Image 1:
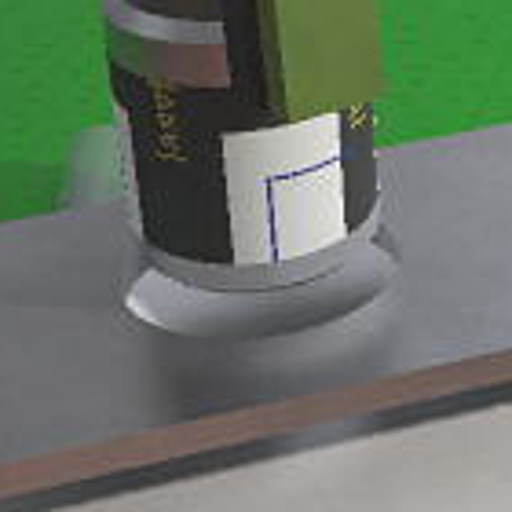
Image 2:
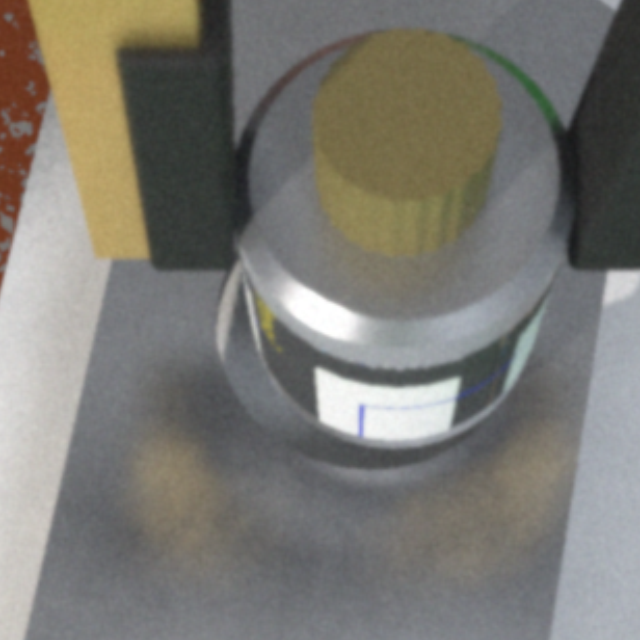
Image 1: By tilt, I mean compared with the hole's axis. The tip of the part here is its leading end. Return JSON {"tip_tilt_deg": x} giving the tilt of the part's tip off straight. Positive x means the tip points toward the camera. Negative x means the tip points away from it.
{"tip_tilt_deg": -4}
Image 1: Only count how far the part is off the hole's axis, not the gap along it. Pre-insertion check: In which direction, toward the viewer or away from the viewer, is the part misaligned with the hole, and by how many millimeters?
Away from the viewer, 3 mm
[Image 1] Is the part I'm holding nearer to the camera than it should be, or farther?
It's farther than it should be.
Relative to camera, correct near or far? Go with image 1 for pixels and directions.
Near
